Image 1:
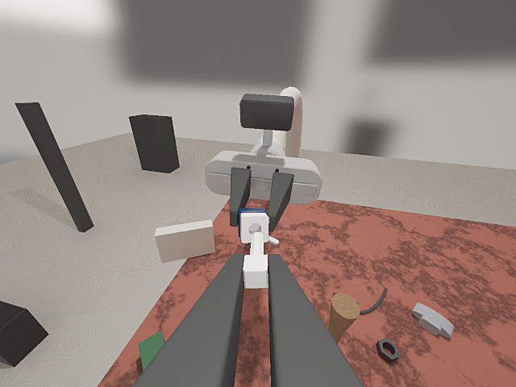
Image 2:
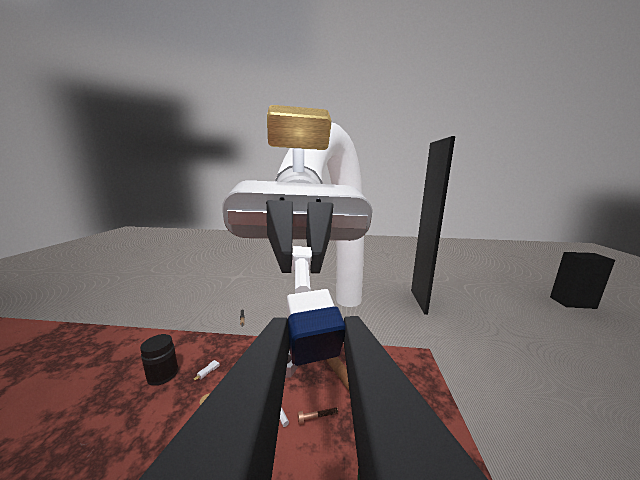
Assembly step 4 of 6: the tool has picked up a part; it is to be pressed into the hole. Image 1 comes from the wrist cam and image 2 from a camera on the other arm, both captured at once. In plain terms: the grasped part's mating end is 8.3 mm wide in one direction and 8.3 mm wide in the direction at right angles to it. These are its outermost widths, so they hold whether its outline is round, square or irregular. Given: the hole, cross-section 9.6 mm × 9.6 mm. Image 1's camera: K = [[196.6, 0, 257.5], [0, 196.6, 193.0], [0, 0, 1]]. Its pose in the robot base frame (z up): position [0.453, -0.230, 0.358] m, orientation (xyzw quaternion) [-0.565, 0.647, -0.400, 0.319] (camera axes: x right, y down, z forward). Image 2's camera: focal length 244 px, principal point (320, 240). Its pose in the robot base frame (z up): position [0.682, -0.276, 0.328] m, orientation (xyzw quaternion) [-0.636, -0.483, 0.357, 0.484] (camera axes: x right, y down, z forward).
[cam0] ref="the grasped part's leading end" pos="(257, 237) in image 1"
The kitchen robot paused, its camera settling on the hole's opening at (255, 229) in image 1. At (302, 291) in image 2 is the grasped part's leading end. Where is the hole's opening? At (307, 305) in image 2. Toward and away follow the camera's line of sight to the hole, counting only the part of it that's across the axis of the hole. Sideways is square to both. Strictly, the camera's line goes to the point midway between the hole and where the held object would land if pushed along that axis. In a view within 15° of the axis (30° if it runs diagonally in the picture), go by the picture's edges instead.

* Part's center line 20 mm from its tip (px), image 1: (257, 253)
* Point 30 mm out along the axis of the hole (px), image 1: (262, 245)
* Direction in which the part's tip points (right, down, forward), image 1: [0.02, -0.31, 0.95]
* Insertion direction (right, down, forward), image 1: [-0.16, -0.16, 0.97]
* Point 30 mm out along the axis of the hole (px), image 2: (296, 267)
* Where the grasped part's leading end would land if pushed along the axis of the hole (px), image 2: (307, 307)
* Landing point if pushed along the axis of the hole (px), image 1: (255, 231)
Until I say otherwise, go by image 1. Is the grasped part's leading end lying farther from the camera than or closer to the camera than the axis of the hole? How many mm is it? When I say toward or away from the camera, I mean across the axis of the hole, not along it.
1.6 mm farther
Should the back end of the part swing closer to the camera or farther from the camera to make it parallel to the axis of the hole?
Closer
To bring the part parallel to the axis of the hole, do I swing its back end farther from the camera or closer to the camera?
Closer
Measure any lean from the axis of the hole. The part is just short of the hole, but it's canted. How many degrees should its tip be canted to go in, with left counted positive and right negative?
+13°
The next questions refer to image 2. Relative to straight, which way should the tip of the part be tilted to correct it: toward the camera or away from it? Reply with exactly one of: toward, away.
away
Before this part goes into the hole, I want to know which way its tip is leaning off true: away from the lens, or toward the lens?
Toward the lens
